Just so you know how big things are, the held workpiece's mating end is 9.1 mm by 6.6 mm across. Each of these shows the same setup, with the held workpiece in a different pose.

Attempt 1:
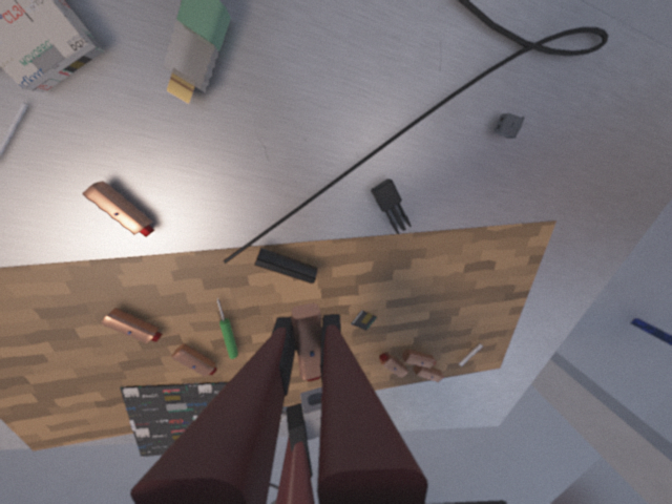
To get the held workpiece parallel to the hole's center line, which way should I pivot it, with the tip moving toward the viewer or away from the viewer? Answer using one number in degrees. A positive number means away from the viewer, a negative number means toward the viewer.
0.1

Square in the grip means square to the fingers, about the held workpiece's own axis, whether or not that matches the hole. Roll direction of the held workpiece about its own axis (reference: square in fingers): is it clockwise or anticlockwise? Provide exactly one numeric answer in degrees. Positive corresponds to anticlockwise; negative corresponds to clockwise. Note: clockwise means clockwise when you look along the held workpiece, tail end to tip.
15.4

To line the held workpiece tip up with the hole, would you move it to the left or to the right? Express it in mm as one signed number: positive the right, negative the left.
-0.4

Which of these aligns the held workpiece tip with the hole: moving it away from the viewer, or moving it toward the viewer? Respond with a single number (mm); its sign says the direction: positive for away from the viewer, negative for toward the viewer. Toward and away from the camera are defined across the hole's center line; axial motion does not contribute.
-0.4

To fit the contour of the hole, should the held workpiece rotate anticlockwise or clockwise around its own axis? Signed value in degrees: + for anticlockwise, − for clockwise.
0.0

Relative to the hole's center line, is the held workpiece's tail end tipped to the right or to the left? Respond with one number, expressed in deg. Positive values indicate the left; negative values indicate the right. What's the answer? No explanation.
-0.4
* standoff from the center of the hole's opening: 18.1 mm

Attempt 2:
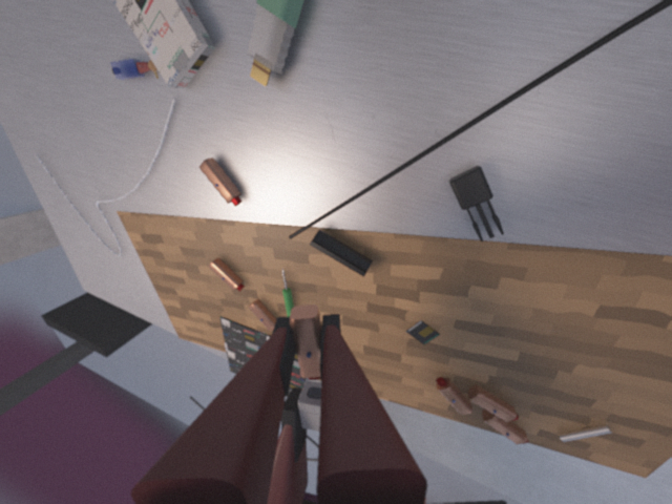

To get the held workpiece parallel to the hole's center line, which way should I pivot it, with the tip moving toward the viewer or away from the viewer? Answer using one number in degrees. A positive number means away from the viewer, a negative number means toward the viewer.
0.9

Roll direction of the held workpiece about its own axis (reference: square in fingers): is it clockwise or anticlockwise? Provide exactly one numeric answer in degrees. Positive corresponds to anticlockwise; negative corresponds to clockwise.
0.0

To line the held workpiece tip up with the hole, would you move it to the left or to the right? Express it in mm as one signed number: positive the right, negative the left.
-1.3

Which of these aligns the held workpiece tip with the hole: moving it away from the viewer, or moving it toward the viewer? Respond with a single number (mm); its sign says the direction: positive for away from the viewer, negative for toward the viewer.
-3.4

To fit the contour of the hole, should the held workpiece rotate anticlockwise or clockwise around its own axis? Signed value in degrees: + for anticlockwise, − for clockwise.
-13.4

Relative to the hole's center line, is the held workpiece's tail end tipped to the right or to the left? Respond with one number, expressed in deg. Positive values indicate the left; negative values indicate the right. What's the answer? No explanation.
2.4
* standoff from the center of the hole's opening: 10.4 mm

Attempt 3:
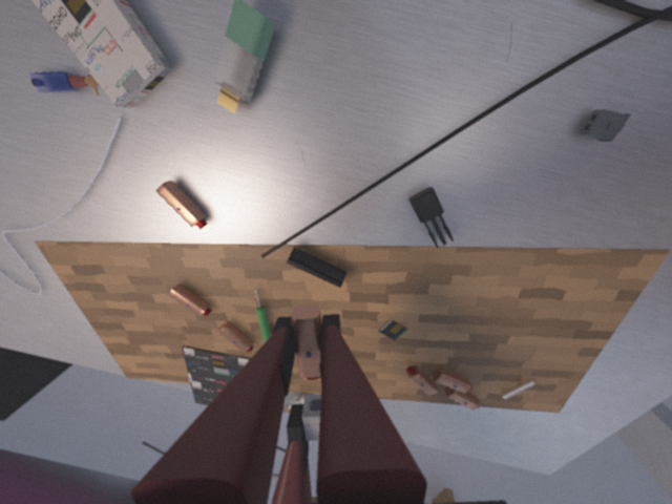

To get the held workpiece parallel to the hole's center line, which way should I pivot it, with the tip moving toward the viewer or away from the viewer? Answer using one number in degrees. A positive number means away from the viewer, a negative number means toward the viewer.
0.0

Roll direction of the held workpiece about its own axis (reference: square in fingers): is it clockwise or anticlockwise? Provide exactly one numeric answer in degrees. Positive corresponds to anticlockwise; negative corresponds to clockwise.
0.0

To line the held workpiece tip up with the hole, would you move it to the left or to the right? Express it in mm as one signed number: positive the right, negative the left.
0.0

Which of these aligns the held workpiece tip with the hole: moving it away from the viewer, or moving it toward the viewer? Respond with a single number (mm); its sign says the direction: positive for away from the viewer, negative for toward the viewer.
0.0

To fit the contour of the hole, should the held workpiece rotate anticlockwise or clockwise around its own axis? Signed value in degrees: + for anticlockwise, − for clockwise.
0.0

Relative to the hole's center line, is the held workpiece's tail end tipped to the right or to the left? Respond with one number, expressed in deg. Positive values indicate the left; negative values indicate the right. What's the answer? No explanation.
0.0
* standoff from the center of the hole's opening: 26.5 mm
